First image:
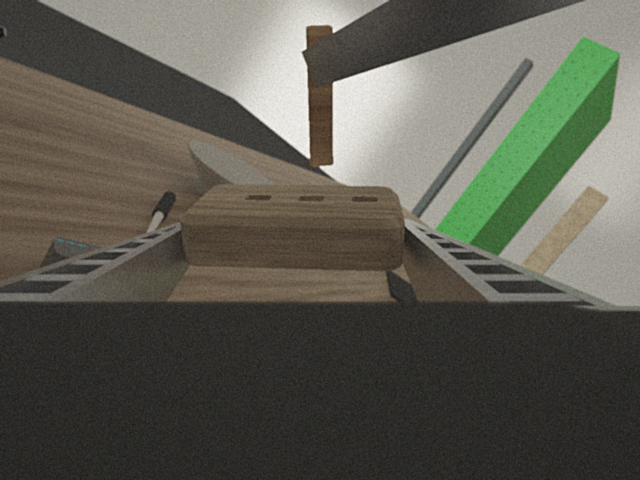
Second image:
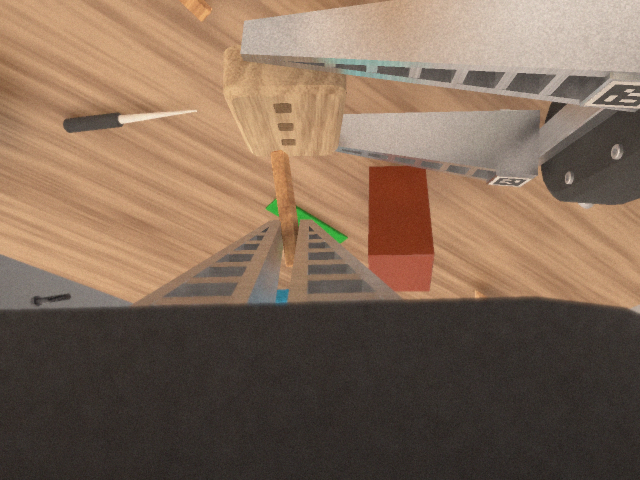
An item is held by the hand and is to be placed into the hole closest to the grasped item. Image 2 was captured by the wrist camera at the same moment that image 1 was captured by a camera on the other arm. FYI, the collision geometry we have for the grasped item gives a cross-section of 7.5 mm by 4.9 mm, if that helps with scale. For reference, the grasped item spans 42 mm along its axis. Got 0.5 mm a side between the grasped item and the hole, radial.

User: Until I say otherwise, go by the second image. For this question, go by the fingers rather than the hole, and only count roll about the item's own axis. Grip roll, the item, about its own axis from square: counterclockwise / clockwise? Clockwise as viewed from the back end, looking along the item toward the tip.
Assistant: counterclockwise
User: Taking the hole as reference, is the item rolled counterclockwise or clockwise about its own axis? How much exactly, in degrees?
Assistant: 15.8 deg counterclockwise
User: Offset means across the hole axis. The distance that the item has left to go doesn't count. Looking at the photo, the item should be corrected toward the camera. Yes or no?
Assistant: No
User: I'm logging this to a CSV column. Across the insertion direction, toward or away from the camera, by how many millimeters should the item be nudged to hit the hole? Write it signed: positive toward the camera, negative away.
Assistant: -3.2
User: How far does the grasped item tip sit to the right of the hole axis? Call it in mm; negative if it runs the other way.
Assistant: -2.6
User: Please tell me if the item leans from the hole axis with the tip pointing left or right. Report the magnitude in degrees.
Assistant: 7.0 deg left
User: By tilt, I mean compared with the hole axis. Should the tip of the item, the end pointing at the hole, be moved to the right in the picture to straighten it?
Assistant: Yes
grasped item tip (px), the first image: [321, 164]
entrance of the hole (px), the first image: [311, 198]
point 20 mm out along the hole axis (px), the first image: [310, 138]
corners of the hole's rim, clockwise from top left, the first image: [299, 195], [324, 196], [323, 201], [297, 200]
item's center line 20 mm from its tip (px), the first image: [320, 102]
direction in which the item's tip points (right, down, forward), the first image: [0.02, 0.87, 0.49]
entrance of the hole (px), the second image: [286, 127]
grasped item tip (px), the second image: [279, 153]
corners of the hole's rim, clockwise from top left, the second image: [277, 123], [293, 122], [294, 130], [279, 131]
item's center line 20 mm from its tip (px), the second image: [286, 206]
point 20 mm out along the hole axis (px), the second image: [286, 179]
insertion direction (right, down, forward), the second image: [-0.02, -0.99, 0.11]
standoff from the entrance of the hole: 10.9 mm
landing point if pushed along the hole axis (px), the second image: [278, 124]
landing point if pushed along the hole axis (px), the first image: [321, 196]
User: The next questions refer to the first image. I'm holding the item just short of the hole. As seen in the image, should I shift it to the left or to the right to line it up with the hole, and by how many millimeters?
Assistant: To the left, 3.6 mm
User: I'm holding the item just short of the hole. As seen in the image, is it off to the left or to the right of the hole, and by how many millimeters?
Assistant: To the right, 3.6 mm
